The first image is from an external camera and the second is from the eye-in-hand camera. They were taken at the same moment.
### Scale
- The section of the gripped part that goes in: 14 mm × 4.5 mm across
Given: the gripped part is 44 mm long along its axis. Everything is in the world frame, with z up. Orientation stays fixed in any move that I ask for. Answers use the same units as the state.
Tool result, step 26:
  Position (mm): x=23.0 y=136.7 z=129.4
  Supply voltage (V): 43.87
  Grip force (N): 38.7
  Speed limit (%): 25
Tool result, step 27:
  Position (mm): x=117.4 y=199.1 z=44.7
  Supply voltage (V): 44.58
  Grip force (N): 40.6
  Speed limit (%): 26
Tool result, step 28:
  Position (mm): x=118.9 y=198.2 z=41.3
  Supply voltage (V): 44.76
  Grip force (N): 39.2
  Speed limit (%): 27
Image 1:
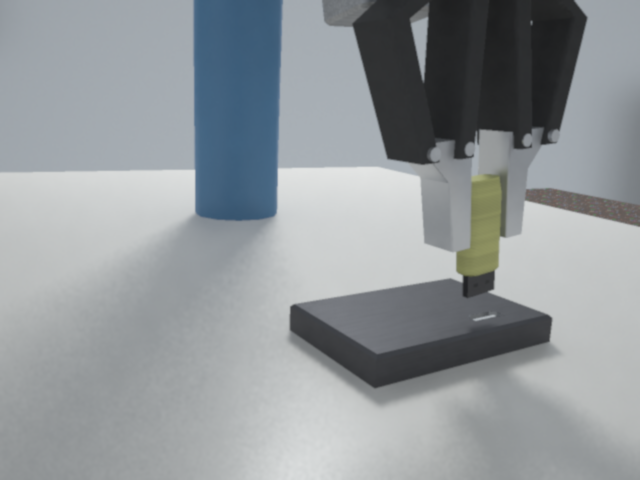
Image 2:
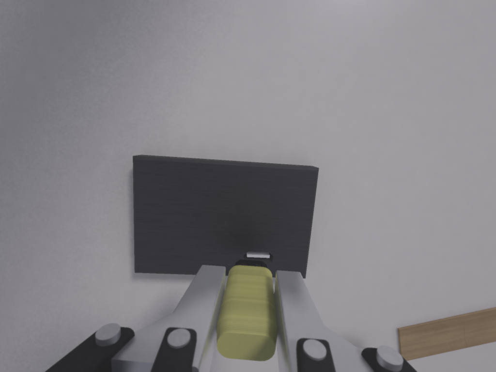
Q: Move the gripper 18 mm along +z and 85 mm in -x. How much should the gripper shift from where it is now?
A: x=-85.0 y=0.0 z=18.0

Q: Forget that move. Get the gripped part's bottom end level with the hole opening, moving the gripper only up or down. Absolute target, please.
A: x=118.9 y=198.2 z=31.8
